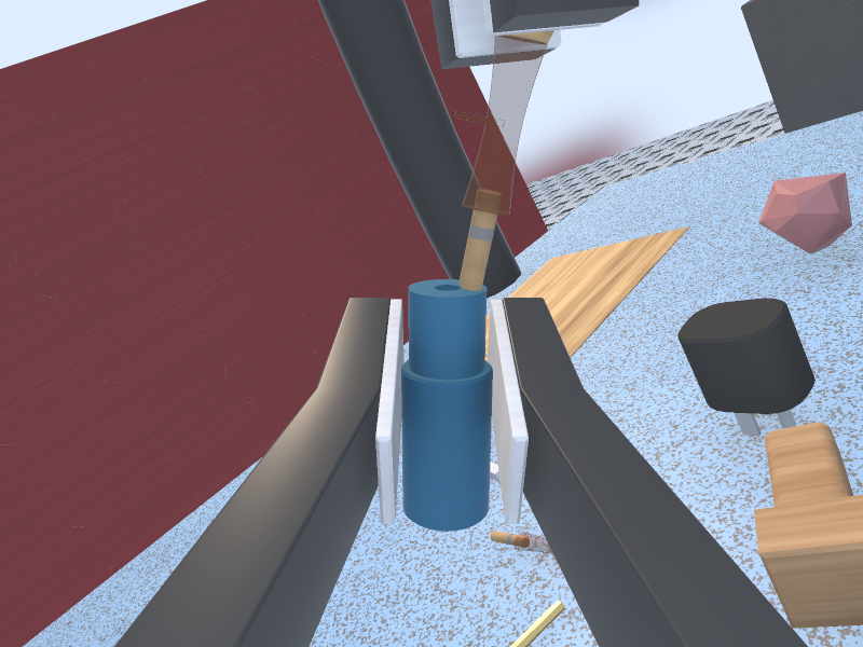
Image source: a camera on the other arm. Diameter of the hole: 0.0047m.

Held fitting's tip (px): (469, 287)
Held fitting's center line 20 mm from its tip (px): (493, 173)
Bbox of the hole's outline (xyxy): [434, 284, 460, 290]
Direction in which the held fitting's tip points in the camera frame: [-0.17, 0.92, 0.35]

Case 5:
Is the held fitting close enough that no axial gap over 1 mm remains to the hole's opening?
Yes
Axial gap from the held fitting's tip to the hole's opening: 0.5 mm
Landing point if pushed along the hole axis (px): (469, 289)
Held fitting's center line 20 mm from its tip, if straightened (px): (472, 171)

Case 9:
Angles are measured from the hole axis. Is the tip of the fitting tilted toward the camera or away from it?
away

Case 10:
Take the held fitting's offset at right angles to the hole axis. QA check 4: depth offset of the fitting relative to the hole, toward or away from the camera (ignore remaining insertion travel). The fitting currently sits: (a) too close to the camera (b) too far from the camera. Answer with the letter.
a

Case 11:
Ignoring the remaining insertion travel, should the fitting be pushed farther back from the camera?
Yes.

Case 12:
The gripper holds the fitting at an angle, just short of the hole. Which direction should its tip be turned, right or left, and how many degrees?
Right, 10 degrees

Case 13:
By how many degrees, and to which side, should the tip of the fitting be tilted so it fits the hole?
10° to the right
